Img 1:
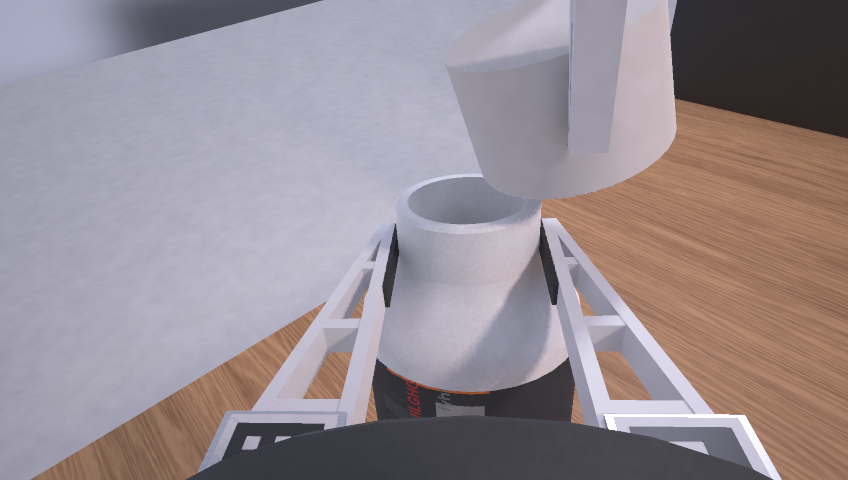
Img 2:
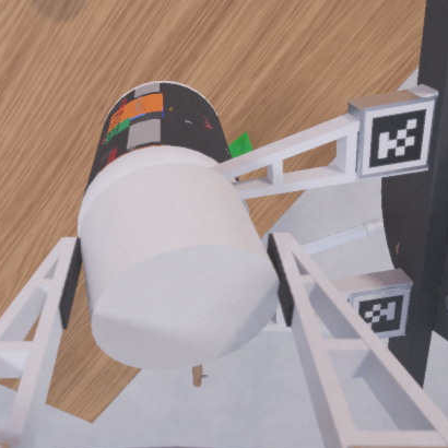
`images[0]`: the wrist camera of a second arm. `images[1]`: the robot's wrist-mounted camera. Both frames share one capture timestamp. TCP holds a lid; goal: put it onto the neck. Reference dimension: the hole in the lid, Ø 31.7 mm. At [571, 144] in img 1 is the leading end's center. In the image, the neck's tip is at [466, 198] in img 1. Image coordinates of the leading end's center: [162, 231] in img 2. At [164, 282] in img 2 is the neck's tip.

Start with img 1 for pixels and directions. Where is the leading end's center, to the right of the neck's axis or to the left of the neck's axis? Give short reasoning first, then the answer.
Leading end at [571, 144], neck at [466, 198]
Gap along the axis ≈ 11.1 mm
Pushed straight on, it lands at [567, 198]
Its miss has a component of 100.6 px to the right
Scale that way ≈ 4.98 px/mm
Offset = 100.6 / 4.98 = 20.2 mm
=> Right

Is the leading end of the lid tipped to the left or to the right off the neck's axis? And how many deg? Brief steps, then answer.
Leading end at [571, 144]
20 mm back along its center line: [550, 40]
If it were straight, that would be at [580, 30]
The difference has a component of 31.7 px to the left
At about 6.14 px/mm, that's 31.7 / 6.14 = 5.2 mm
Its back end leans asin(5.2 / 20) = 15° that way, so its leading end points to the right
=> Right, 15°

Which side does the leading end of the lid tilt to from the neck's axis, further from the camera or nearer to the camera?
Further
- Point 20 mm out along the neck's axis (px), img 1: [464, 100]
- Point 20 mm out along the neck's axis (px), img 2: [164, 332]
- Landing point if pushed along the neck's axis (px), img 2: [161, 209]

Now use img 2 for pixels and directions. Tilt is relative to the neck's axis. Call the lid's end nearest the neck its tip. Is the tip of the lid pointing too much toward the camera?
Yes

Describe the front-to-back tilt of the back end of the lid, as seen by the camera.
Leaning away from the camera
